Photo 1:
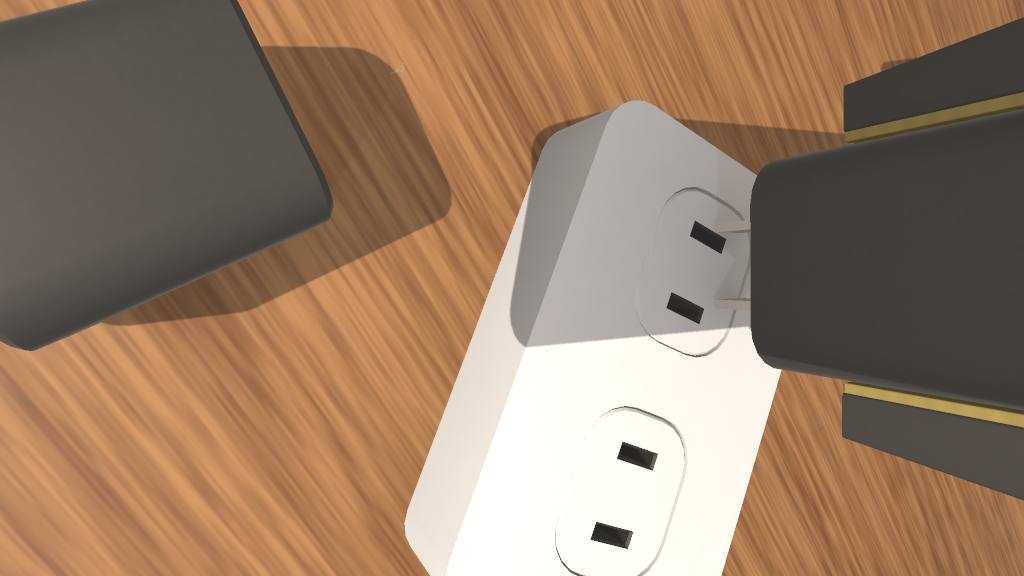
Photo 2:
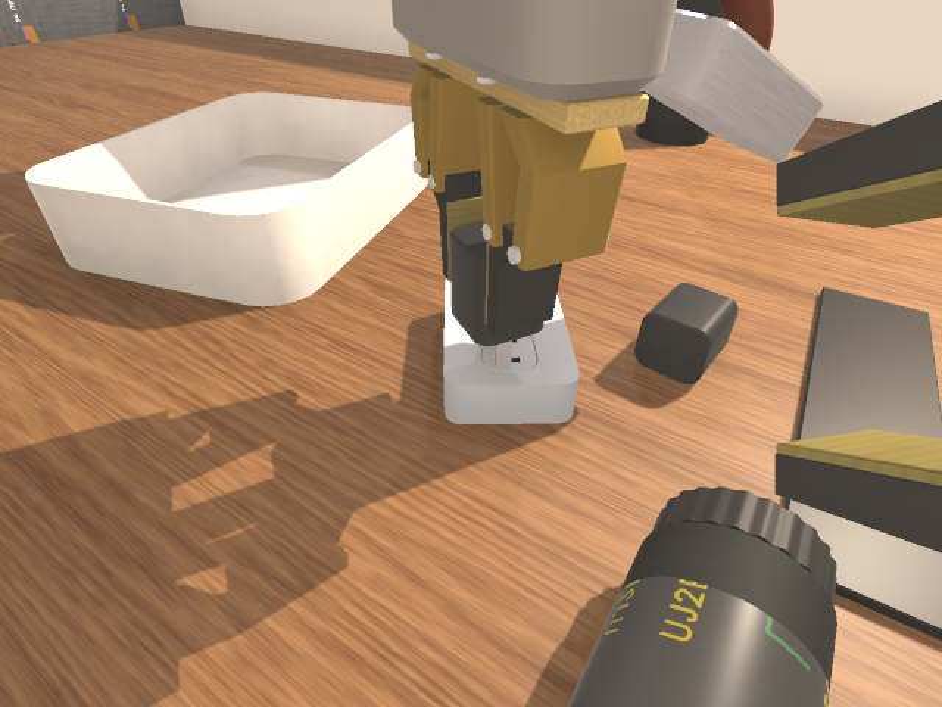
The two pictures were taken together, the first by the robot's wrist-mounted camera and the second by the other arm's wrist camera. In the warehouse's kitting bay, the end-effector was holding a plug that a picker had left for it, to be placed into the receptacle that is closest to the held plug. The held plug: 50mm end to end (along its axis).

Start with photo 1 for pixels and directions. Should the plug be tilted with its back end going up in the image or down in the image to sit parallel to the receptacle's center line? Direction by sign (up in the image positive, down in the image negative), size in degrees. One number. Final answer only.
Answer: 0
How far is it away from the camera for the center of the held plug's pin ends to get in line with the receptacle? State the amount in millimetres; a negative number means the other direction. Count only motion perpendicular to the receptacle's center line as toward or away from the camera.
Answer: -6.5
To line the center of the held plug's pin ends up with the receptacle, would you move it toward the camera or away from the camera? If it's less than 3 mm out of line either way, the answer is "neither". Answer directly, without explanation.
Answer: Toward
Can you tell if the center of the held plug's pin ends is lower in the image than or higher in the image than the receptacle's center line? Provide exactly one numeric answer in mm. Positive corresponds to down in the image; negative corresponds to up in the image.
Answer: -1.1
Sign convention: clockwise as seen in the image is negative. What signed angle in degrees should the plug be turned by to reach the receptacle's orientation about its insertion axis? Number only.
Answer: -23
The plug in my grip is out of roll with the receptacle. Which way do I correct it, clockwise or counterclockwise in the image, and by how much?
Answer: Clockwise, by 23°.
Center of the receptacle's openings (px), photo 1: (697, 272)
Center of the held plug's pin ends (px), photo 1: (727, 265)
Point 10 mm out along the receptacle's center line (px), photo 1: (744, 272)
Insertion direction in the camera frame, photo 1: [-0.44, -0.02, 0.90]
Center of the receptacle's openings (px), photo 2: (508, 349)
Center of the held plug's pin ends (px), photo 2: (495, 355)
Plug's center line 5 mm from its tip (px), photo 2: (495, 344)
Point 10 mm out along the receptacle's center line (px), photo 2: (510, 329)
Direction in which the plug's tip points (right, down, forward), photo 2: [-0.01, 0.78, 0.62]
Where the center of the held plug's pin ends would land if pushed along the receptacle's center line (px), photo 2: (495, 355)
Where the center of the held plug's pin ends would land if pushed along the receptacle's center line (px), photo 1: (726, 265)
